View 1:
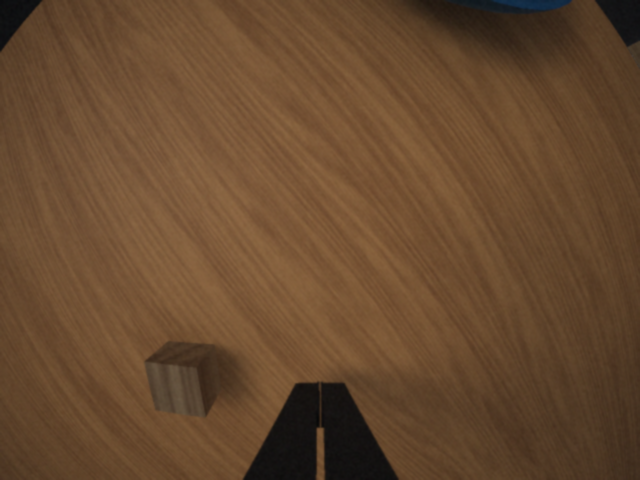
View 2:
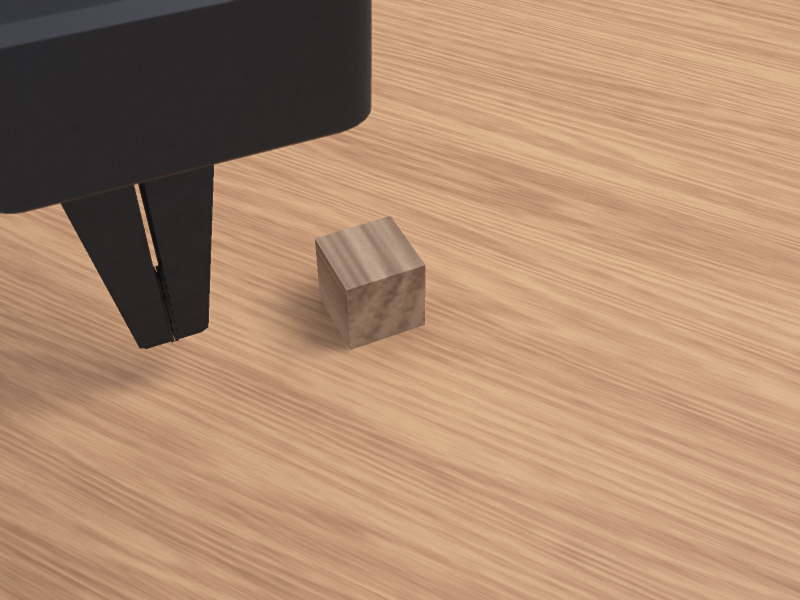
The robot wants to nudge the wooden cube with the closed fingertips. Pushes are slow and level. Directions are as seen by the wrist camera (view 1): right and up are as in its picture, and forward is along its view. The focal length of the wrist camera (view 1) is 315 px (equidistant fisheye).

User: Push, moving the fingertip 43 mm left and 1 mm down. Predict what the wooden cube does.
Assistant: It slides along with almost no turn.

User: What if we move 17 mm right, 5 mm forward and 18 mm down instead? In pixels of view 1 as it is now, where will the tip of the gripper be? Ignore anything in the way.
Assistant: (364, 423)

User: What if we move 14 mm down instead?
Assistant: (320, 421)

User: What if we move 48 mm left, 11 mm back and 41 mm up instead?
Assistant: (161, 268)
